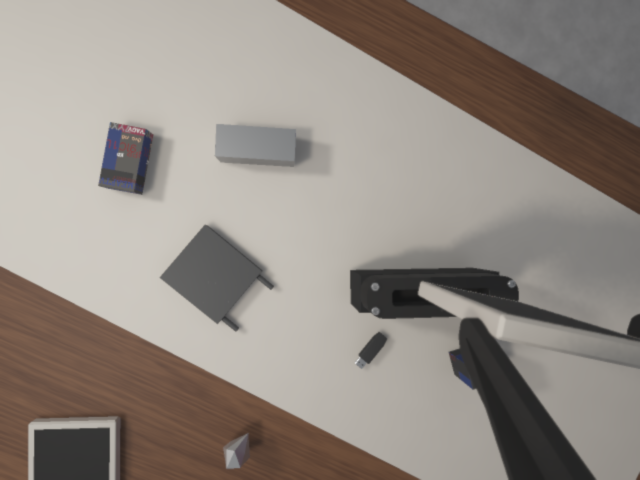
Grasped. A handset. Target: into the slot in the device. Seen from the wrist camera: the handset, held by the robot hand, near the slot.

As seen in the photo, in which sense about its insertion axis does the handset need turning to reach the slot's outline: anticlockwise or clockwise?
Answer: anticlockwise
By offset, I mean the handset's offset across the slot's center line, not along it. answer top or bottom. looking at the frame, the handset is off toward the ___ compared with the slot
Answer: top
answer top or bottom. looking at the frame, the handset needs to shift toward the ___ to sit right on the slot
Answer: bottom
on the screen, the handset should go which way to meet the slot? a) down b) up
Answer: a
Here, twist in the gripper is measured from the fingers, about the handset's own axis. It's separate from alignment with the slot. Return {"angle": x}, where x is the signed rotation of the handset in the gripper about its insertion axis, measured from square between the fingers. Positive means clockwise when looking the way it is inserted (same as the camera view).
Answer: {"angle": 13.2}
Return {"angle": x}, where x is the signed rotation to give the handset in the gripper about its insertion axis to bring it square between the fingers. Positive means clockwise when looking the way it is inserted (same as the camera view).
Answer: {"angle": -13.2}
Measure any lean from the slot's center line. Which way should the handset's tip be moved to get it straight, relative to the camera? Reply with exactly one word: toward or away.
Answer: toward
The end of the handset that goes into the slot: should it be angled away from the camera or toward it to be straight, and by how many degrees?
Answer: Toward the camera, 4.1°
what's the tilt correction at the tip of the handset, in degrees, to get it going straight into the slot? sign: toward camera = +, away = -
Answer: +4.1°
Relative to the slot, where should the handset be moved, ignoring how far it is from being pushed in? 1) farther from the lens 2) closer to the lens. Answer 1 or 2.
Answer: 2
